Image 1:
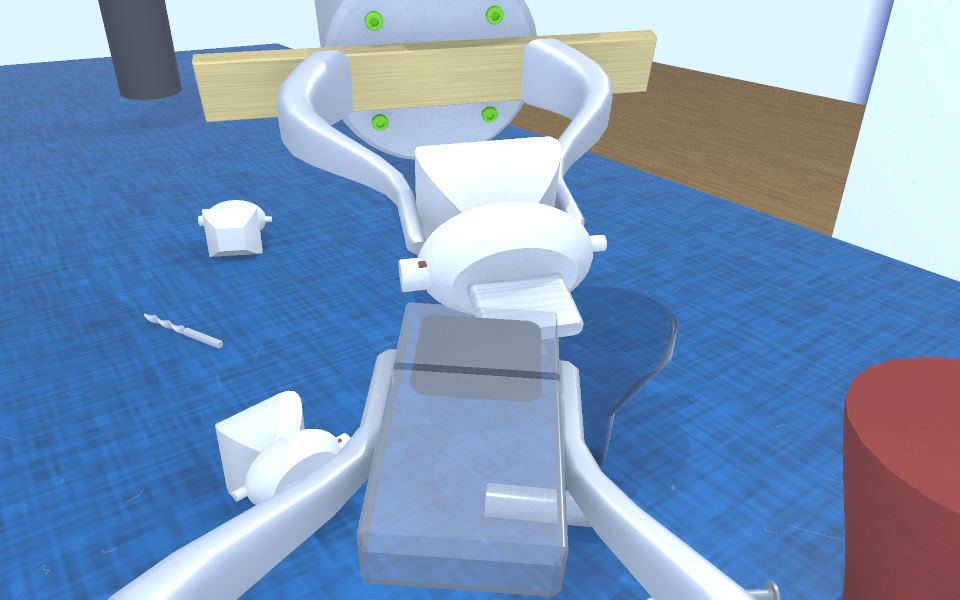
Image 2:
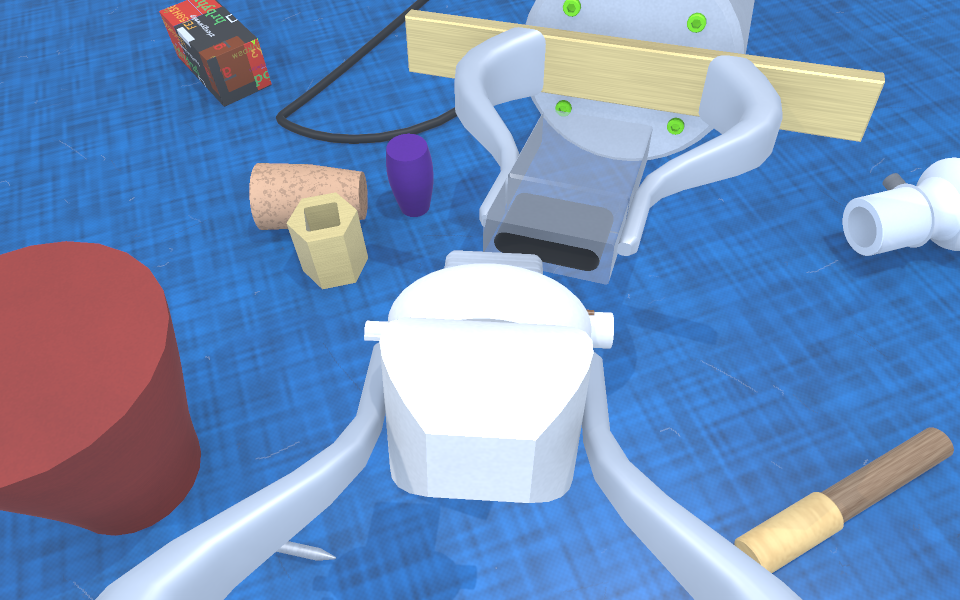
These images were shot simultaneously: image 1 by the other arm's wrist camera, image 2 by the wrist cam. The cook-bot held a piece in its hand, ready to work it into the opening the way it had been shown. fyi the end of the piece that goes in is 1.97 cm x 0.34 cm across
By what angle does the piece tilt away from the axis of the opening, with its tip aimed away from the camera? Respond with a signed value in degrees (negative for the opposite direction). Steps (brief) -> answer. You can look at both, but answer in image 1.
Tip at (534, 334)
50 mm back along its center line: (478, 184)
If it were straight, that would be at (533, 199)
The difference has a component of 17.0 px toward the camera
At about 3.72 px/mm, that's 17.0 / 3.72 = 4.6 mm
Its back end leans asin(4.6 / 50) = 5° that way, so its tip points away from the camera
Answer: 5
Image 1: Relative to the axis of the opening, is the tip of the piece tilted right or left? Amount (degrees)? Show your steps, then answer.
Tip at (534, 334)
50 mm back along its center line: (478, 184)
If it were straight, that would be at (533, 199)
The difference has a component of 55.6 px left
At about 4.22 px/mm, that's 55.6 / 4.22 = 13.2 mm
Its back end leans asin(13.2 / 50) = 15° that way, so its tip points right
Answer: 15° right
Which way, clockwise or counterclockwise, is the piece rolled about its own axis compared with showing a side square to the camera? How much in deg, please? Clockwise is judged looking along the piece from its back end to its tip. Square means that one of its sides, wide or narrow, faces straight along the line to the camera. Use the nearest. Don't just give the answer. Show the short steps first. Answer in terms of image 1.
Across its tip, its midline runs from (486, 340) to (581, 328)
Square to the camera, that would run from (488, 351) to (581, 317)
So it's rolled about 19° counterclockwise
Answer: 19° counterclockwise
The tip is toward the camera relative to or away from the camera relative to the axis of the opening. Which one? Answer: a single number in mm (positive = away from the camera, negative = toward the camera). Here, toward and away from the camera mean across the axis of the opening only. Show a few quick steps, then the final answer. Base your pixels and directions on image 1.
Image 1: tip at (534, 334), opening at (480, 329)
Image 2: tip at (494, 258), opening at (545, 251)
Let g be the gap along the axis, d the offset away from image 1's camera, and s the offset to the right in image 1
s ≈ 9.9 mm
In image 1 it looks 0.0 mm out along the axis: 0.64 g - 0.76 d + 0.04 s = 0.0
In image 2 it looks 5.4 mm out along the axis: 0.65 g + 0.74 d + 0.16 s = 5.4
Solving: g = 2.7 mm, d = 2.8 mm
Answer: 2.8
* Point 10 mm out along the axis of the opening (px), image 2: (532, 283)
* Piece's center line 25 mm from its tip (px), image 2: (488, 340)
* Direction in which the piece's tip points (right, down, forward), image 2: [0.06, -0.62, 0.78]
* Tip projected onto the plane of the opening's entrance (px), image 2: (498, 251)
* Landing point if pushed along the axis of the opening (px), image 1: (534, 343)
